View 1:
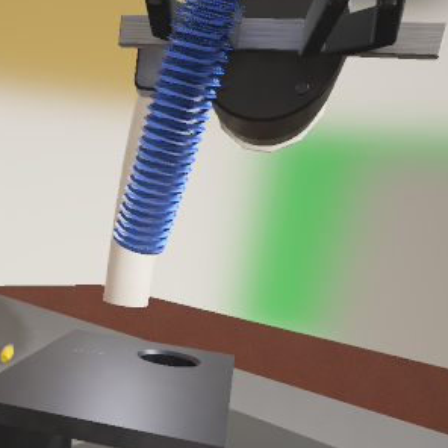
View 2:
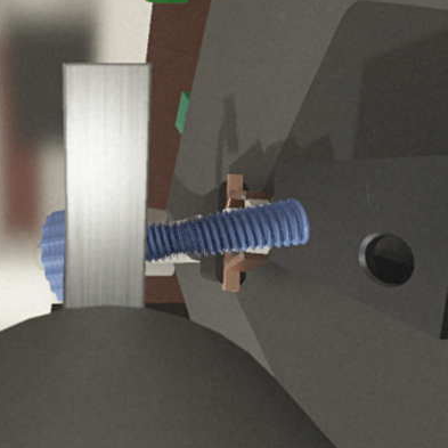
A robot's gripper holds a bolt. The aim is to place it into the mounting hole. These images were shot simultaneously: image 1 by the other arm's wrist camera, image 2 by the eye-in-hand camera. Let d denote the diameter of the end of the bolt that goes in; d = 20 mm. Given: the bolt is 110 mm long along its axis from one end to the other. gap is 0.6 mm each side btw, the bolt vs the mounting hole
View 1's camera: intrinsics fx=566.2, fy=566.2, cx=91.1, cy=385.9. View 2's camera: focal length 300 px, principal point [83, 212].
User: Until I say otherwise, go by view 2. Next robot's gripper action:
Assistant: Tilt the bolt's rear end 8° toward the top of the picture and 19° nearer to the camera, pivoting on its tip. Move the bolt 17 mm toward the bottom of the picture and 5 mm further from the camera. Then push it straight in.

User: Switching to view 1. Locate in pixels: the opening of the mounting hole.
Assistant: [168, 357]

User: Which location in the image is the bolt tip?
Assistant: [138, 243]

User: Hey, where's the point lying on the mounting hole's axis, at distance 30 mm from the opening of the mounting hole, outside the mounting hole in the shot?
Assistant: [181, 276]

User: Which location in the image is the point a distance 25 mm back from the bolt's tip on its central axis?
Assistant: [159, 173]

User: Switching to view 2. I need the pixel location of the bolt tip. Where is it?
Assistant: [299, 220]

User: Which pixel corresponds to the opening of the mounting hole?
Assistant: [384, 259]

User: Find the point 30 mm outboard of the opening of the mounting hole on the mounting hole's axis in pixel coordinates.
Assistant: [315, 259]

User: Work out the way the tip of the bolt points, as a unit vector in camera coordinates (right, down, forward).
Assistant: [0.93, -0.18, -0.31]

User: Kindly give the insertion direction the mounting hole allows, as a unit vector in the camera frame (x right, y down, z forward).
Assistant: [1.00, -0.01, 0.00]

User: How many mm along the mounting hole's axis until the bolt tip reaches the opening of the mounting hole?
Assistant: 39 mm

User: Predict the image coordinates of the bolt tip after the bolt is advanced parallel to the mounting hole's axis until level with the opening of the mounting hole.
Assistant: [392, 220]

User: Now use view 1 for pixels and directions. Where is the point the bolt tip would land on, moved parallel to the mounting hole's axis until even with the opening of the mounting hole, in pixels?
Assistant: [124, 349]

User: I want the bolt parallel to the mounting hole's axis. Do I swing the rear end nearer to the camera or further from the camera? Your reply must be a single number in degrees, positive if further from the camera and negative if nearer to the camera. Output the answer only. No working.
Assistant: 18

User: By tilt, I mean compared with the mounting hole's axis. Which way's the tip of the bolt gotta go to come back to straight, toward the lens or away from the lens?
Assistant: Toward
